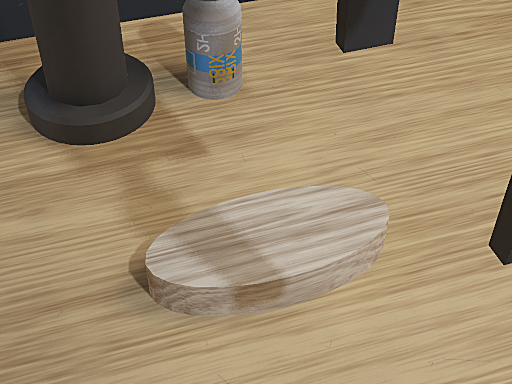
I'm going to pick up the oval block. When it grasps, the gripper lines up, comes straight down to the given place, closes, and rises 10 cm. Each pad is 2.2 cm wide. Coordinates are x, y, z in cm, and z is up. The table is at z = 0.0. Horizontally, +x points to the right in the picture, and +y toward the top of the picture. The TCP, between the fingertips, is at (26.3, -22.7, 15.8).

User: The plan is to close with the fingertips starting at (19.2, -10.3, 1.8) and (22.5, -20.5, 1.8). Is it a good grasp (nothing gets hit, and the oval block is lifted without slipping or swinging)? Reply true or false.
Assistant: true
